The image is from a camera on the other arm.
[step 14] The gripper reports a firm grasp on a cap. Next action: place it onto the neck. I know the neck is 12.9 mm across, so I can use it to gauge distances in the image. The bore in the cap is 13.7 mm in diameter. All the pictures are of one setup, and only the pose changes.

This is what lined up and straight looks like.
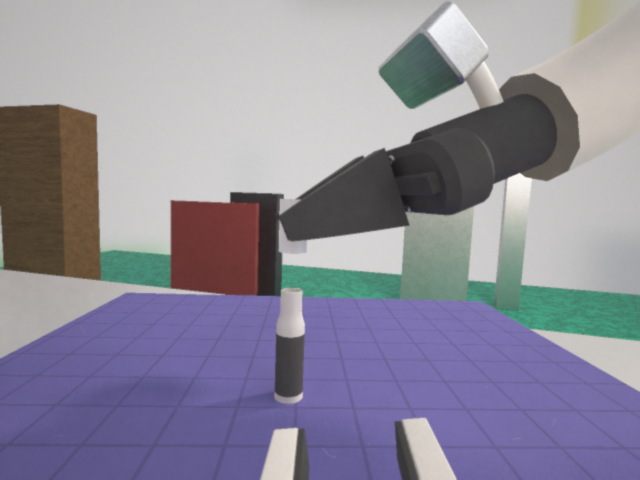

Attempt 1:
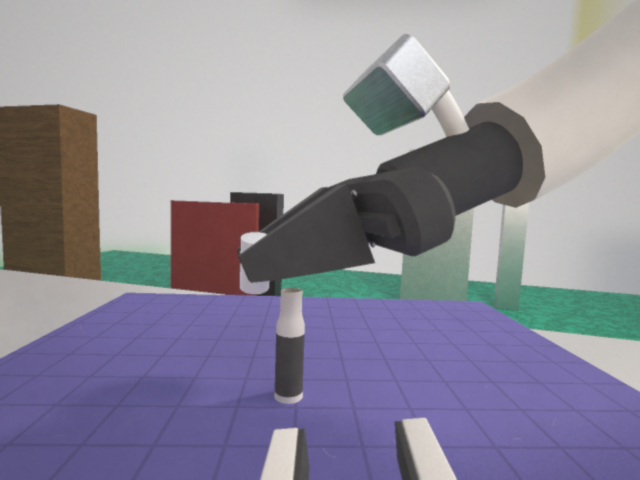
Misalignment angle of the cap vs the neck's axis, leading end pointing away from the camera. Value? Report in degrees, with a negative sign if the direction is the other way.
16
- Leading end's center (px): (254, 287)
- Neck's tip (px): (291, 290)
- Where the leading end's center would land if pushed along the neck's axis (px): (254, 291)

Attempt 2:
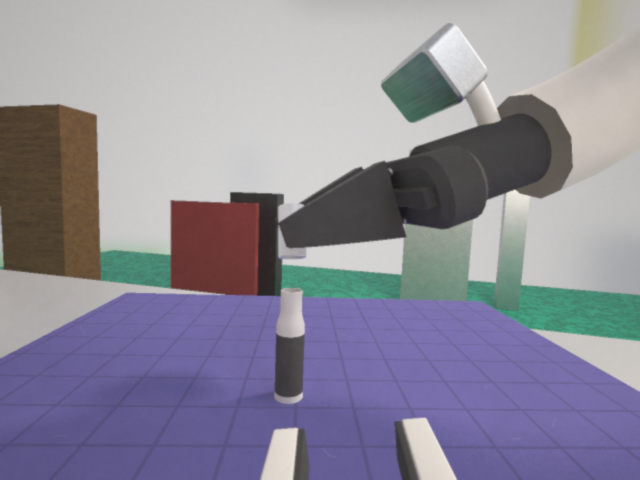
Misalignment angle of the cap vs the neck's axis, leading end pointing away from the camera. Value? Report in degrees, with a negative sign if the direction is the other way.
-18
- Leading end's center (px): (292, 257)
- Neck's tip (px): (291, 290)
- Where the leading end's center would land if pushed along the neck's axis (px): (291, 290)

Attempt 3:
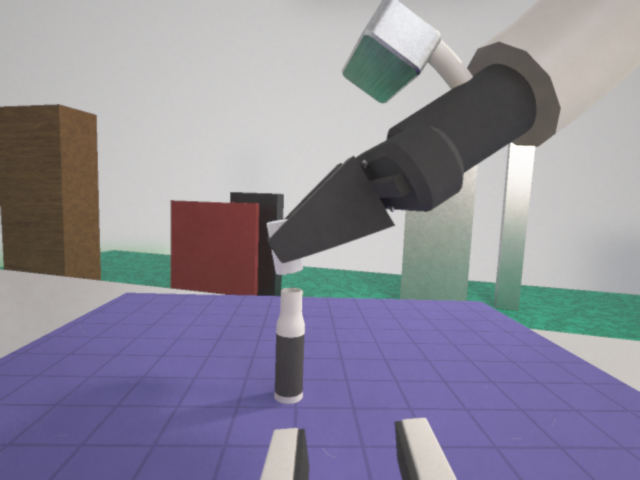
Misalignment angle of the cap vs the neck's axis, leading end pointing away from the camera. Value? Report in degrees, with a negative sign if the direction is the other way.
0
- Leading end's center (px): (289, 271)
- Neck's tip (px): (291, 290)
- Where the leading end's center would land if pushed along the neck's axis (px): (289, 288)

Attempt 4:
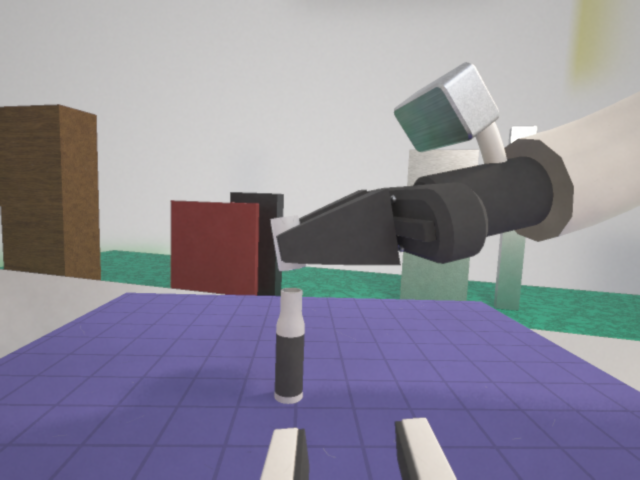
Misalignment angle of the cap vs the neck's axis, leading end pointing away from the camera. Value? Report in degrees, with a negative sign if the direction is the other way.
-5
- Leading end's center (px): (292, 268)
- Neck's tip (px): (291, 290)
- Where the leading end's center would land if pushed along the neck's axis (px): (292, 289)

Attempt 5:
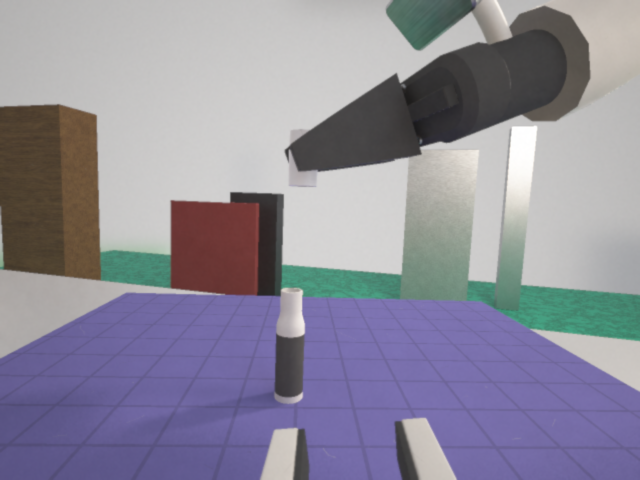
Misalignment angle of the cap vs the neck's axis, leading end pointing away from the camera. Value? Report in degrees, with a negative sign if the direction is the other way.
0
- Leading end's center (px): (302, 186)
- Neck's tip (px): (291, 290)
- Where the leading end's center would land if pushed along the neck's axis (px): (299, 290)

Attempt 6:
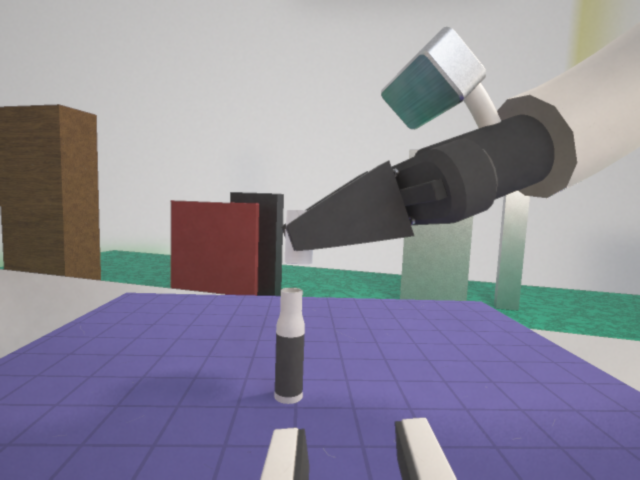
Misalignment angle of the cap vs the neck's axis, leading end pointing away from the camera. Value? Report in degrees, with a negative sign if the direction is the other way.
-6
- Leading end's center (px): (298, 263)
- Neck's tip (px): (291, 290)
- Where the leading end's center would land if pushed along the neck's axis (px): (297, 290)

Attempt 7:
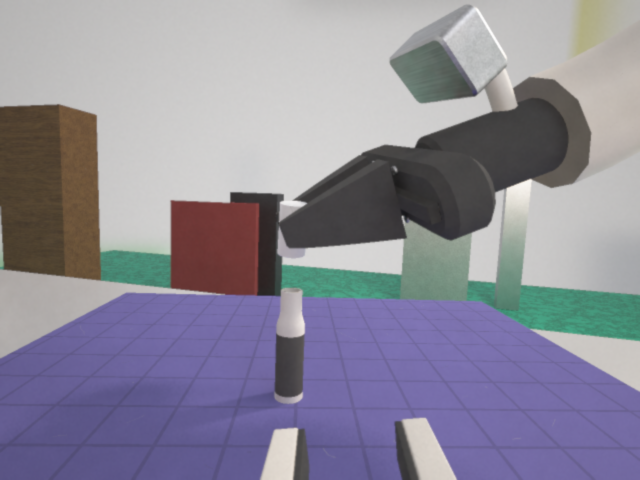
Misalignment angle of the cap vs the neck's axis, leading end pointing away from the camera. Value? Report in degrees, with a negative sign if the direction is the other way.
10
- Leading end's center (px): (291, 253)
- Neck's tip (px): (291, 290)
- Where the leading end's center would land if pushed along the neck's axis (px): (290, 288)
